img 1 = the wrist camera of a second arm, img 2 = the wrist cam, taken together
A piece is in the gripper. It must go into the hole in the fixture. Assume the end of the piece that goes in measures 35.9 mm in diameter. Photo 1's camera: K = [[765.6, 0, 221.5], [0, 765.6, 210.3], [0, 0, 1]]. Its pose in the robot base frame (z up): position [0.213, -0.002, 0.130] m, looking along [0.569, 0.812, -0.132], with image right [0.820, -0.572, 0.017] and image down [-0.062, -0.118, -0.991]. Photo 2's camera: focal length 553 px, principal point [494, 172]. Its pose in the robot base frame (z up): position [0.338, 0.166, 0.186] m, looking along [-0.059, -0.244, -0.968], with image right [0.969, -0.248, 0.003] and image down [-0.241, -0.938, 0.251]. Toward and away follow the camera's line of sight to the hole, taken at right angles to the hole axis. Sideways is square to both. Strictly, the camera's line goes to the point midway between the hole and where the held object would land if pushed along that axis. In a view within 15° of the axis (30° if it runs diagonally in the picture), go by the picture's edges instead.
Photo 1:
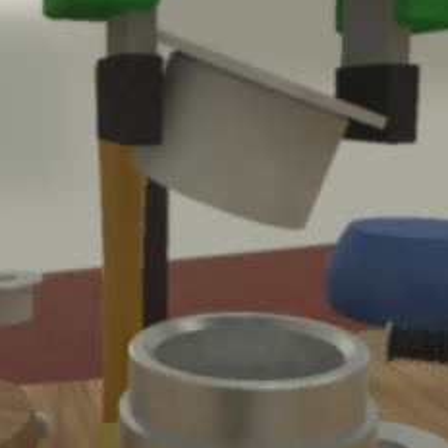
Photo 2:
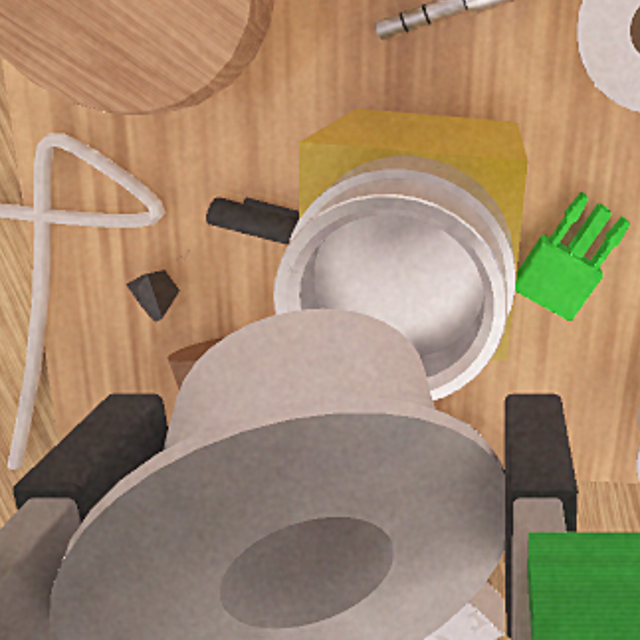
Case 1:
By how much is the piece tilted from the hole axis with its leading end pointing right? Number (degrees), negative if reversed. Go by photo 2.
-20

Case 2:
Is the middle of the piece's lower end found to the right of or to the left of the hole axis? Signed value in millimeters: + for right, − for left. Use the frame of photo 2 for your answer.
-6

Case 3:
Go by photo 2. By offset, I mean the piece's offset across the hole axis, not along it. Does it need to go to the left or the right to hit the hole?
right

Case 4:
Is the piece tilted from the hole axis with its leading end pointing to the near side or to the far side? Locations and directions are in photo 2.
near side
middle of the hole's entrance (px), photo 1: [248, 343]
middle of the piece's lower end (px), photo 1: [219, 191]
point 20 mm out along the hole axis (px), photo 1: [251, 246]
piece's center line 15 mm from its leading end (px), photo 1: [247, 119]
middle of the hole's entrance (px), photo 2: [390, 307]
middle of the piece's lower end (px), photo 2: [308, 405]
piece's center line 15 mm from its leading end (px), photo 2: [310, 496]
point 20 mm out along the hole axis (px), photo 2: [369, 364]
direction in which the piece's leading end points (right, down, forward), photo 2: [-0.30, -0.41, 0.86]
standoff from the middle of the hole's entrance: 31 mm
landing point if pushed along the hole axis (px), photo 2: [357, 306]
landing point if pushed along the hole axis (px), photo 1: [216, 346]
